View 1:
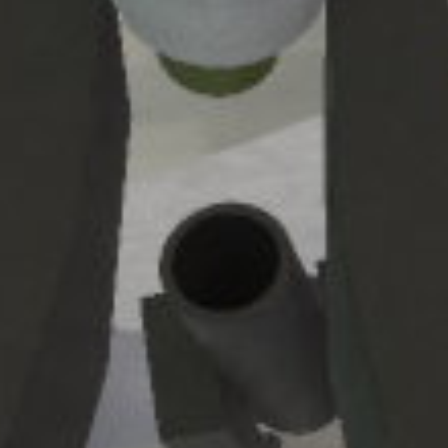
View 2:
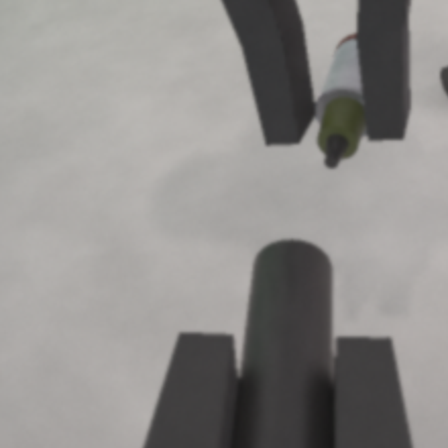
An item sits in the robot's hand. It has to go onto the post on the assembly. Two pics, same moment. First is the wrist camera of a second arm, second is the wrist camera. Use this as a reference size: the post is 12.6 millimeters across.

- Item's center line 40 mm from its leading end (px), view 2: (283, 427)
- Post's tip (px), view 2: (331, 163)
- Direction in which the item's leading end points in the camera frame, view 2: [0.00, -0.52, 0.86]
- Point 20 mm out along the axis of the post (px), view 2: (314, 215)
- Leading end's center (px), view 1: (225, 261)
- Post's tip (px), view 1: (217, 79)
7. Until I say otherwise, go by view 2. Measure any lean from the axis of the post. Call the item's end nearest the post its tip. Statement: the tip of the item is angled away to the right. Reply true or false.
false
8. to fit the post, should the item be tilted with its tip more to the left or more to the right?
right
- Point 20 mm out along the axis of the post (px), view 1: (217, 155)
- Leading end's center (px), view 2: (292, 268)
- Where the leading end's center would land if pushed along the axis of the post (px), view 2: (331, 146)
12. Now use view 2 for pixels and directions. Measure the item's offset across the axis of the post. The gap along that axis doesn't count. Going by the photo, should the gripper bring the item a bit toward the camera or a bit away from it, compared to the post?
A bit away from the camera, 5.4 mm.
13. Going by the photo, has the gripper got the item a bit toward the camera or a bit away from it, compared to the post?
A bit toward the camera, 5.4 mm.
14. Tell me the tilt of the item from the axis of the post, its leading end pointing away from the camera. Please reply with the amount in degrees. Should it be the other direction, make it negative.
9
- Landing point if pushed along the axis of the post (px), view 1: (228, 131)
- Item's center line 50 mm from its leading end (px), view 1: (293, 377)
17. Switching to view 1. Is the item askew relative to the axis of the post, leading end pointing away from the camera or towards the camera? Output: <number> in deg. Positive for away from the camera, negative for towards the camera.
5
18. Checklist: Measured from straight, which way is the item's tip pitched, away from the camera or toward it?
The tip is pitched 5° away from the camera.
